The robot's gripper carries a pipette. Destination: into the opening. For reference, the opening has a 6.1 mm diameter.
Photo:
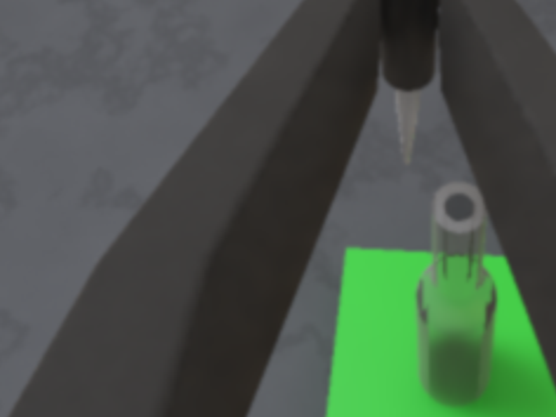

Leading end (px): [406, 162]
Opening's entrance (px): [459, 207]
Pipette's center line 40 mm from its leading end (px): [409, 33]
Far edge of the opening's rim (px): [459, 193]
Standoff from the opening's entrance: 6.6 mm
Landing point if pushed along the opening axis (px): [407, 179]

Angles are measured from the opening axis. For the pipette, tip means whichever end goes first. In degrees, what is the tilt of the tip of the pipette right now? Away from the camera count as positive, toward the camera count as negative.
-2°

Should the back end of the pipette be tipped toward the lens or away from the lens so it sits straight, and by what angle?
Toward the lens, 2°

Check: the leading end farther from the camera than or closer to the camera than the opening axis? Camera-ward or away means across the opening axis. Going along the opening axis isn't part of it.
Farther

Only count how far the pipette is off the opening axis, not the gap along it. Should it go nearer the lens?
Yes

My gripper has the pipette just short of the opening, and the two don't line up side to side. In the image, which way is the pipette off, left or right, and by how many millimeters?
Left, 10.3 mm

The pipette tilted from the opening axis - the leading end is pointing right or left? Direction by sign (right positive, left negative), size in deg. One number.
-2
